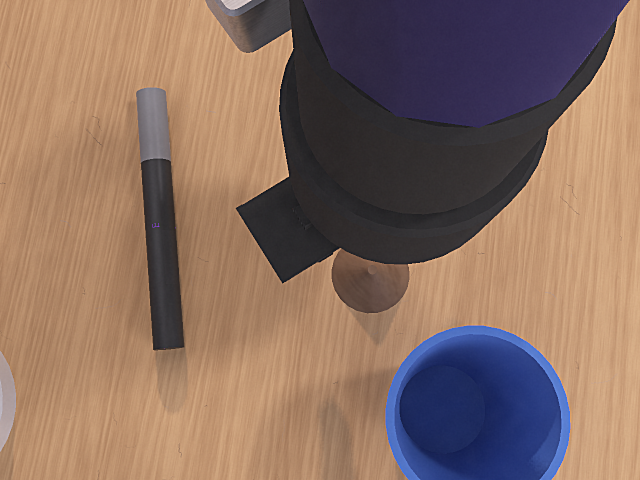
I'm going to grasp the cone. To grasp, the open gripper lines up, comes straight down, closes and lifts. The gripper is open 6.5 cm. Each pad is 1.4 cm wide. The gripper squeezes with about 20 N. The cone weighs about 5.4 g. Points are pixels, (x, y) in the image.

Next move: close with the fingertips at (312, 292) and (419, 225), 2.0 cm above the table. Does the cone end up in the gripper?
No.
